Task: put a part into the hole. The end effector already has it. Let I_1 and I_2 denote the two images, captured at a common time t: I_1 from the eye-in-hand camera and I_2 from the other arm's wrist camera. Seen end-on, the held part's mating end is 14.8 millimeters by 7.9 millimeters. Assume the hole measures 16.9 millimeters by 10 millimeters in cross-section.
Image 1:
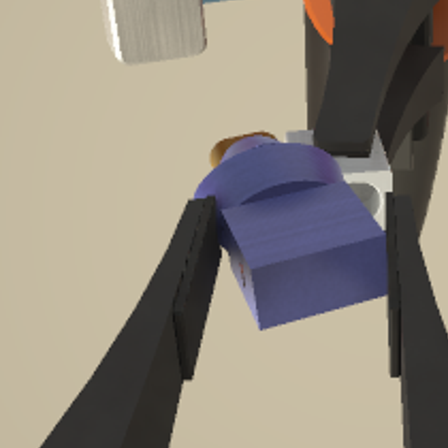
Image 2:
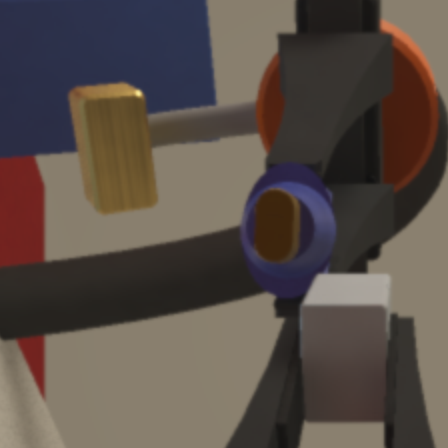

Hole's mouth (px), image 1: x=343, y=204
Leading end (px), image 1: x=244, y=151
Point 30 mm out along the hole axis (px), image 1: x=361, y=280
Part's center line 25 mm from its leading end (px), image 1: x=277, y=206
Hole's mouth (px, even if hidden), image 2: x=353, y=327
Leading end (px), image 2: x=274, y=225
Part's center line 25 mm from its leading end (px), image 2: x=291, y=231
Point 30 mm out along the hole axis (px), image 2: x=362, y=292
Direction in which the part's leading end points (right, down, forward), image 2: [0.00, 0.04, -1.00]
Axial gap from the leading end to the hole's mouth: 0.17 cm
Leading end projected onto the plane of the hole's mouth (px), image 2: x=272, y=226
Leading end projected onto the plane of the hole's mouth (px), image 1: x=243, y=148
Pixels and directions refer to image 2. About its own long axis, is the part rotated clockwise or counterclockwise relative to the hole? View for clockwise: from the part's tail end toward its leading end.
Counterclockwise
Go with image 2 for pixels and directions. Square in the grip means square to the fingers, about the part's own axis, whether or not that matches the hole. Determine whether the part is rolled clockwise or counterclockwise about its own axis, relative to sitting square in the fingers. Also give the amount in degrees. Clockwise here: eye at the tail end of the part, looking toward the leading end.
Counterclockwise, 3.1 deg
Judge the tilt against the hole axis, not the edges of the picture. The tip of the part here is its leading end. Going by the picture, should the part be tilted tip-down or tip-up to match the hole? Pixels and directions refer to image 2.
tip-down
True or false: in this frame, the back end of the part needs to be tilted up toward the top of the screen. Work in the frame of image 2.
True
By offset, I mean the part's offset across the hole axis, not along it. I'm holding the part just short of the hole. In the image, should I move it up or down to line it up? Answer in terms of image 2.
down
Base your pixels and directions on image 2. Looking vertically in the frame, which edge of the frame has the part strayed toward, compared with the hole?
The top edge
